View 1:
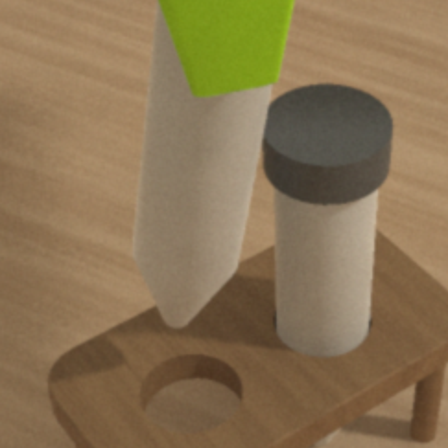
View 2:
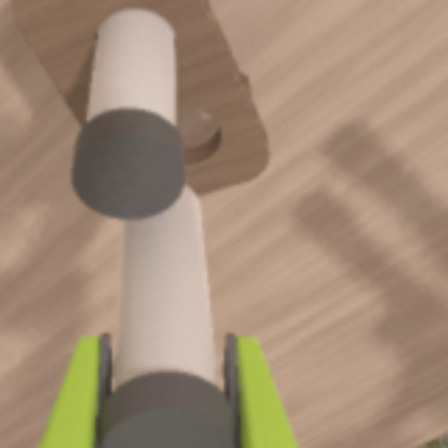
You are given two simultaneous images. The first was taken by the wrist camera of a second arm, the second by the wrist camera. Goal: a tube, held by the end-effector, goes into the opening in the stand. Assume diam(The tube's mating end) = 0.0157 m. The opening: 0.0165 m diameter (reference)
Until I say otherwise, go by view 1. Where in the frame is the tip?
(176, 318)
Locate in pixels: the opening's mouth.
(191, 392)
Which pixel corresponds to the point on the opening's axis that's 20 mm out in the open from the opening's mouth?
(182, 306)
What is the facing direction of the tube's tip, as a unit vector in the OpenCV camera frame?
[-0.18, 0.65, 0.74]
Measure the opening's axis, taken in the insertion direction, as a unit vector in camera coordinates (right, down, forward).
[-0.01, 0.64, 0.77]
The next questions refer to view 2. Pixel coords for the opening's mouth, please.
(184, 137)
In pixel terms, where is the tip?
(159, 174)
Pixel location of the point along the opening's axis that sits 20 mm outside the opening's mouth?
(186, 198)
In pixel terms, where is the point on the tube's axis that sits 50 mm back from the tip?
(164, 336)
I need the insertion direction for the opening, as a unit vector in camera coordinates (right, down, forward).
[0.00, -0.73, 0.68]
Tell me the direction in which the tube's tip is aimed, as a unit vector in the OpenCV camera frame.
[-0.02, -0.60, 0.80]
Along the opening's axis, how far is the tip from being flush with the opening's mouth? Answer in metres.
0.0119 m
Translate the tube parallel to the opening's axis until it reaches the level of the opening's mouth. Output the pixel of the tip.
(160, 138)
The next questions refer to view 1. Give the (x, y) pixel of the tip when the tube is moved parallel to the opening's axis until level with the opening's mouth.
(181, 368)
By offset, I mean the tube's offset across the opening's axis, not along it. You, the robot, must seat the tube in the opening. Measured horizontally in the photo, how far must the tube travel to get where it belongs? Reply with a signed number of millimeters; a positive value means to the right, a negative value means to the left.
+1.1 mm
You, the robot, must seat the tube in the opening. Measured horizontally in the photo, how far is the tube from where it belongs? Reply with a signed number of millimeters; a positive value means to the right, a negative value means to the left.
-1.1 mm
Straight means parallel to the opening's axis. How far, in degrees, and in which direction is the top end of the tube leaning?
10° to the right
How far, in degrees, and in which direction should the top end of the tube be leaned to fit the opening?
10° to the left
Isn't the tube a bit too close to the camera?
No
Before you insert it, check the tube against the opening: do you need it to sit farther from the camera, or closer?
Closer
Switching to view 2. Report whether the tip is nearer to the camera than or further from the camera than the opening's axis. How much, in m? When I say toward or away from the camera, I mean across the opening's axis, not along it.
further, 0.0005 m
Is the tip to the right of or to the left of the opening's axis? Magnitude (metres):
left, 0.0055 m
